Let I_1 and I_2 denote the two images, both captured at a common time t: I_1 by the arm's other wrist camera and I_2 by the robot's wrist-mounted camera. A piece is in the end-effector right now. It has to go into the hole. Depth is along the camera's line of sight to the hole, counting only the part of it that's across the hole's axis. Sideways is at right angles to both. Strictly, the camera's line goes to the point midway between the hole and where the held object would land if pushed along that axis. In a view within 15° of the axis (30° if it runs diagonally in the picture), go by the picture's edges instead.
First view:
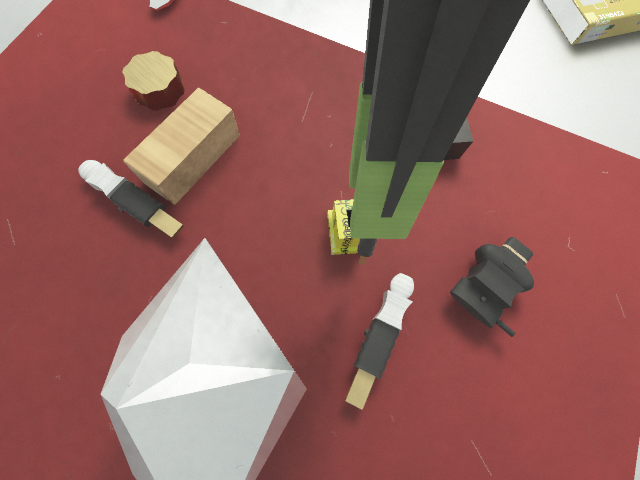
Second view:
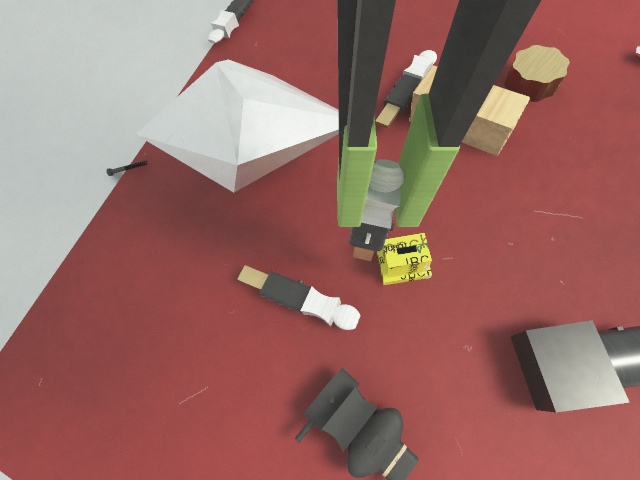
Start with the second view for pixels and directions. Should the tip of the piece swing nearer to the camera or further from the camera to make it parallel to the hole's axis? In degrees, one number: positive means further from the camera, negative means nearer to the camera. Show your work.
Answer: If it were straight, the piece would be seen about 20° from end-on
It's seen about 24° from end-on
Its rear end leans 24 - 20 = 4° further from the camera, so its tip points nearer to the camera
So: 4
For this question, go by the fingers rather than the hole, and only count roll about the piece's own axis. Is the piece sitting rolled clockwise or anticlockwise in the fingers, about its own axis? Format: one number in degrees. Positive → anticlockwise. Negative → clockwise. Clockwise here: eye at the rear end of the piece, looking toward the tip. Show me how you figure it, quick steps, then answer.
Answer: Across its tip, its midline runs from [353, 254] to [371, 258]
Square in the fingers, that would run from [353, 256] to [371, 256]
So it's rolled about 14° clockwise
So: -14
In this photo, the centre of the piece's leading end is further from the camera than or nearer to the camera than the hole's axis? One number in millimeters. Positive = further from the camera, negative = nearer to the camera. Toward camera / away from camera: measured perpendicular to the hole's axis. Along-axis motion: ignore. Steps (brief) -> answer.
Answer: The second view: tip at [362, 256], hole at [406, 250]
The first view: tip at [363, 255], hole at [350, 218]
Let g be the gap along the axis, d the offset away from the second view's camera, and s the offset to the right in the second view
s ≈ -19.7 mm
In the second view it looks -7.3 mm out along the axis: 0.38 g + 0.92 d + 0.14 s = -7.3
In the first view it looks -14.1 mm out along the axis: 0.39 g - 0.16 d + 0.91 s = -14.1
Solving: g = 6.7 mm, d = -7.7 mm
So: -7.7
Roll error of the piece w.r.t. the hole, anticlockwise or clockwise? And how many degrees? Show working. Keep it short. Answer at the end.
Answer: Across its tip, its midline runs from [353, 254] to [371, 258]
Matched to the hole, that would run from [353, 257] to [371, 255]
So it's rolled about 21° clockwise
So: Clockwise, 21 deg
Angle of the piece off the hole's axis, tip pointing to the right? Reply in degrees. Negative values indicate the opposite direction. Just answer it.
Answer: -8
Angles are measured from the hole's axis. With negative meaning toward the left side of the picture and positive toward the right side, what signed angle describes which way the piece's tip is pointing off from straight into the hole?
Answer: -8°
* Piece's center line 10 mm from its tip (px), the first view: [365, 246]
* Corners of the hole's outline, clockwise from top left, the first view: [346, 210], [352, 209], [355, 226], [349, 227]
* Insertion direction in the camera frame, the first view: [-0.05, 0.31, 0.95]
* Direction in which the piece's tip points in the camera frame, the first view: [0.00, 0.44, 0.90]
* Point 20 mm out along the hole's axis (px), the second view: [410, 232]
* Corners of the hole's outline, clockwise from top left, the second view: [396, 248], [415, 245], [416, 251], [397, 254]
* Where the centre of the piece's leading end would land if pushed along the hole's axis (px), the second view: [362, 261]
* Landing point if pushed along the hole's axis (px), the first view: [361, 259]
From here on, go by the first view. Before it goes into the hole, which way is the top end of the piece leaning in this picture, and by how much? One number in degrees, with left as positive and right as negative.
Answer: 6°
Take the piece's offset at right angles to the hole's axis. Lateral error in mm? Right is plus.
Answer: 12.5 mm
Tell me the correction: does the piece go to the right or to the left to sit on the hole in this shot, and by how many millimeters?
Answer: To the left, 12.5 millimeters
